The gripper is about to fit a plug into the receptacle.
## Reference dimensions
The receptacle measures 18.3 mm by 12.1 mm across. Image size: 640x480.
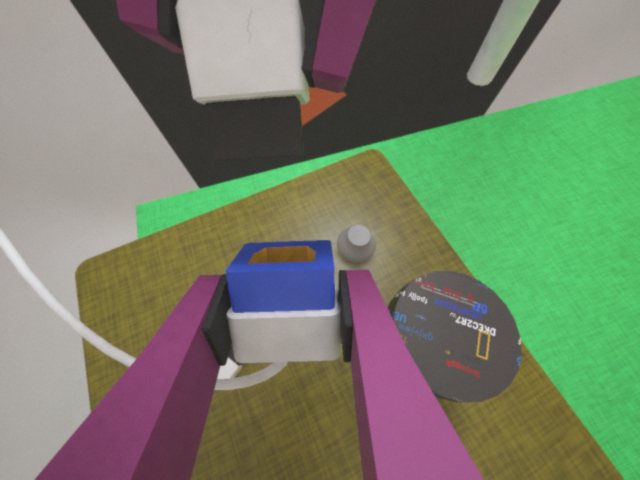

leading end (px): (264, 156)
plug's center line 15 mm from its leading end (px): (254, 82)
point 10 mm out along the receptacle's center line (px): (281, 220)
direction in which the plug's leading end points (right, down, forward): [0.07, 0.94, 0.33]
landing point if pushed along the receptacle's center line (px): (275, 266)

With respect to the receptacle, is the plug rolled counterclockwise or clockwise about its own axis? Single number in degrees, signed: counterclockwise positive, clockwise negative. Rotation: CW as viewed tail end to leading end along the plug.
-2

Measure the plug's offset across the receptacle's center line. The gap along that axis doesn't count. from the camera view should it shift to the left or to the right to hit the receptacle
to the right

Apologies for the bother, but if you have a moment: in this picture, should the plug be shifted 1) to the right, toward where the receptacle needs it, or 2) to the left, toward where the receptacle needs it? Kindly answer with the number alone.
1

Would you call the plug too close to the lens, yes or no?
Yes
